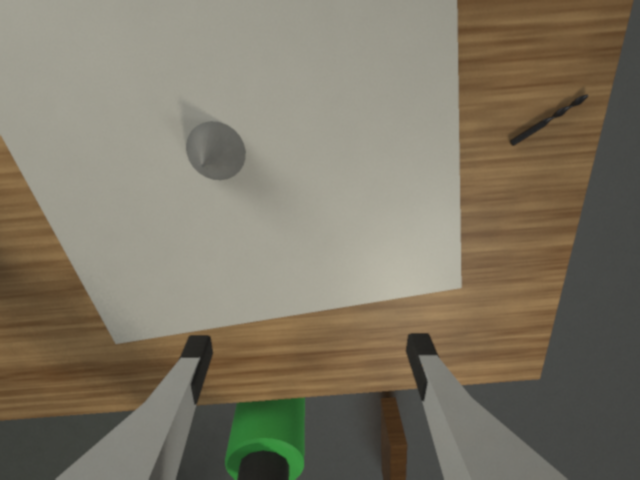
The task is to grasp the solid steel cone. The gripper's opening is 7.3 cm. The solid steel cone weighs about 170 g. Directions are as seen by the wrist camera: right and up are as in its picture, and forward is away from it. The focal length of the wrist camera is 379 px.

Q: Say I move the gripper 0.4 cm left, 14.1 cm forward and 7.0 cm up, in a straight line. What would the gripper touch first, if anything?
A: Nothing
